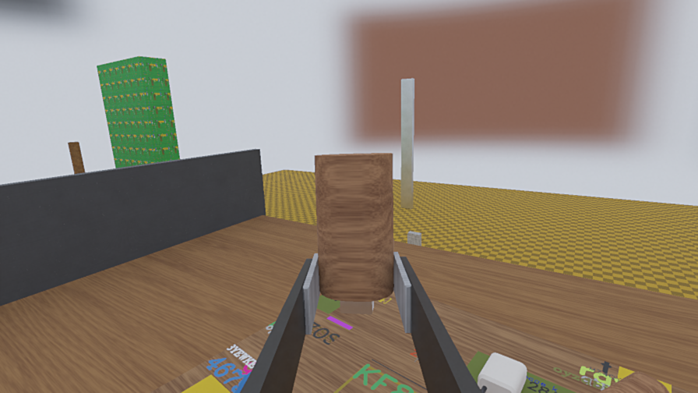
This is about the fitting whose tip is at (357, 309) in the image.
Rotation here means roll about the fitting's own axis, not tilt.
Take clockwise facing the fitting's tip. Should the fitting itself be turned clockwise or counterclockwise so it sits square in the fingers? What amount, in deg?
clockwise, 8°
